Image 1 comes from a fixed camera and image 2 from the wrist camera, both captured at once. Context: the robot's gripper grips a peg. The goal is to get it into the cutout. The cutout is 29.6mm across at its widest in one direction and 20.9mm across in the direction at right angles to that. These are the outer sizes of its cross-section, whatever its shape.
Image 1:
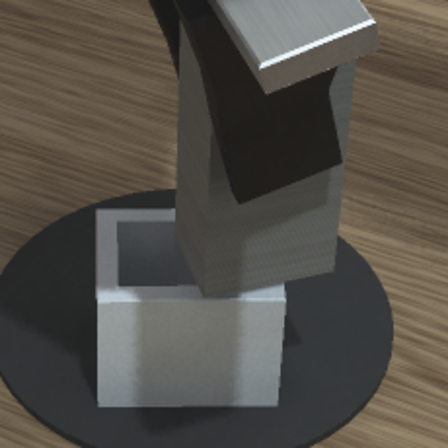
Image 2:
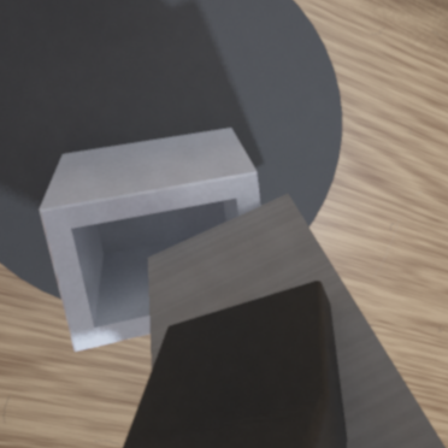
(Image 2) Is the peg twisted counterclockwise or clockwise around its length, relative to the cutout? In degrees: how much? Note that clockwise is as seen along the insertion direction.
Counterclockwise, 15.7 deg
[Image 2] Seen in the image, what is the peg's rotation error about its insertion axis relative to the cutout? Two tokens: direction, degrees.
anticlockwise 15.7
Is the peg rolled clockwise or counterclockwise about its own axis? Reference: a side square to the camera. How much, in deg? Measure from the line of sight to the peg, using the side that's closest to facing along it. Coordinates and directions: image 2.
Counterclockwise, 6.7 deg
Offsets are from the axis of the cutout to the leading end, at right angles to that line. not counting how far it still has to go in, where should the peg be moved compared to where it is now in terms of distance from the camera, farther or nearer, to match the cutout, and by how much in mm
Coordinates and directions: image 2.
nearer, 3.3 mm
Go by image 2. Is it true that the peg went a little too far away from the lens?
Yes
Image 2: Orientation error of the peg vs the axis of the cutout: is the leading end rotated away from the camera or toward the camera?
Toward
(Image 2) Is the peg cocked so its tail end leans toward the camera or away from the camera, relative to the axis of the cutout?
Away
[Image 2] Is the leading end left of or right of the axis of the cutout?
Right
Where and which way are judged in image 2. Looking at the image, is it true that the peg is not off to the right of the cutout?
No
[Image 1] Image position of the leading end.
[253, 253]
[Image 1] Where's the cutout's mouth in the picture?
[188, 252]
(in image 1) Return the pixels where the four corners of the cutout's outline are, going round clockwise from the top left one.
[116, 221], [255, 220], [262, 285], [118, 286]
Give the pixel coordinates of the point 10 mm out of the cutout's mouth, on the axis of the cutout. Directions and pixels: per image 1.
[189, 215]
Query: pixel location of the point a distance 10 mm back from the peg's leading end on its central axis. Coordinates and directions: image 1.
[255, 217]
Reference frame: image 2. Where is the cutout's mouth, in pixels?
[165, 263]
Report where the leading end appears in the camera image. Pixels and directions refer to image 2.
[238, 265]
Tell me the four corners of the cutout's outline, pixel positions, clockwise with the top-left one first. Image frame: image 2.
[71, 228], [236, 198], [248, 293], [94, 327]
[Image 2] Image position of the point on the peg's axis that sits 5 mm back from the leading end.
[243, 279]
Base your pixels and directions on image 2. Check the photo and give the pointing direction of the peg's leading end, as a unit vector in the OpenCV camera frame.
[-0.24, -0.31, 0.92]
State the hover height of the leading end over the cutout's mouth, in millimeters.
1.7 mm
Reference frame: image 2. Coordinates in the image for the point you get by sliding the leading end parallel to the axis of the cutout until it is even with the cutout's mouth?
[236, 260]
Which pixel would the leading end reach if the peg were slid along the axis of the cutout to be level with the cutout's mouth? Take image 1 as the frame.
[253, 260]
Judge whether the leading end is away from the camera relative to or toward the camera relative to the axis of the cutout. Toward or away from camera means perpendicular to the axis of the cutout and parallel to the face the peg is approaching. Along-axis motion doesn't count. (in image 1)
Toward
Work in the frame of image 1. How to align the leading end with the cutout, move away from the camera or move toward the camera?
Away
